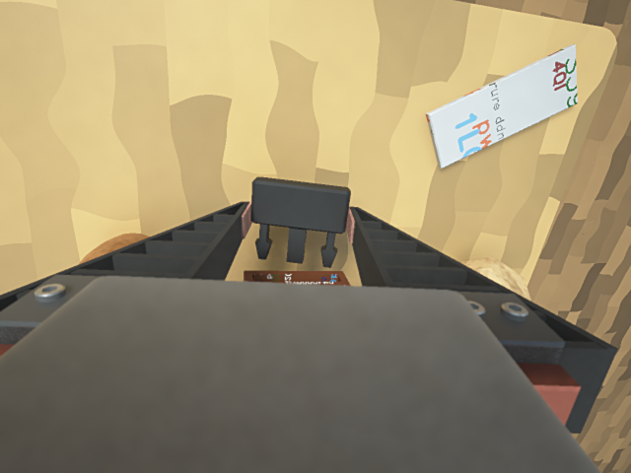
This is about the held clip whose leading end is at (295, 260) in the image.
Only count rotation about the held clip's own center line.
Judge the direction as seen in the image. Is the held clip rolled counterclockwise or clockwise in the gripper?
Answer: clockwise
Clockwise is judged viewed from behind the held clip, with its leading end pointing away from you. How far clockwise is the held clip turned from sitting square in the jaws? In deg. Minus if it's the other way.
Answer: +4
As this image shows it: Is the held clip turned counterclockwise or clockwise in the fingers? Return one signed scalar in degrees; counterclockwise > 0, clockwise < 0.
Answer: -4
